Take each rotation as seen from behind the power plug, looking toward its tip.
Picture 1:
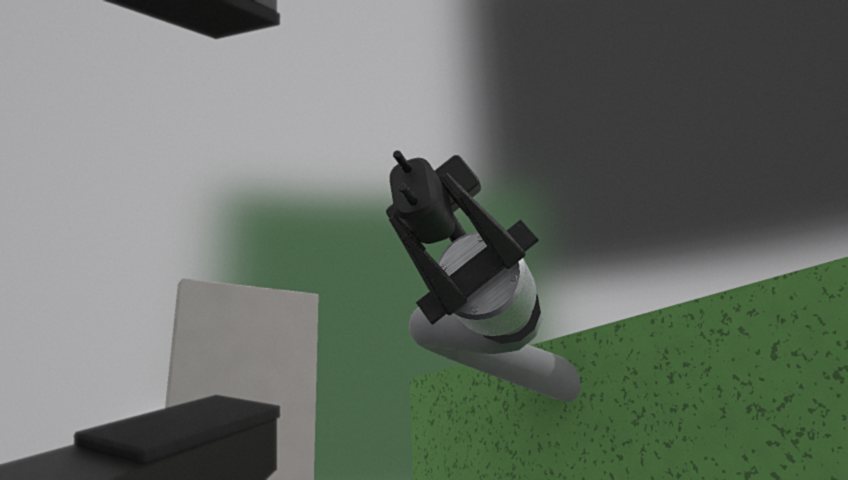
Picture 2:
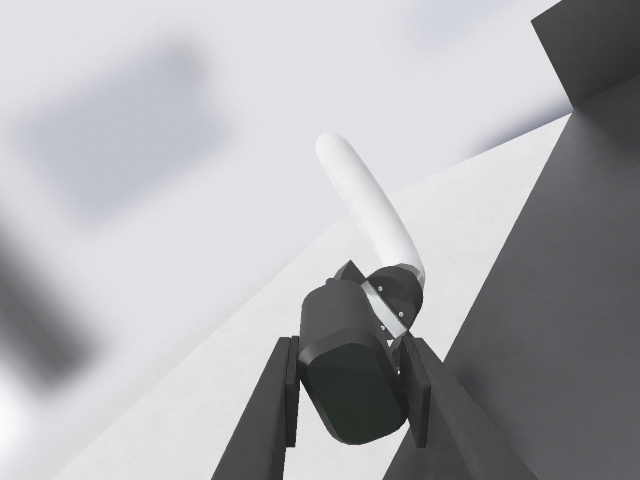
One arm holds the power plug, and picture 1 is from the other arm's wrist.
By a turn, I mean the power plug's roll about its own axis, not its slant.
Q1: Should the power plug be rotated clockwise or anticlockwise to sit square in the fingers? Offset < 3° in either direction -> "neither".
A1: clockwise
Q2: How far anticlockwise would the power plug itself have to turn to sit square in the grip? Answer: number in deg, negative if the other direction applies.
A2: -25
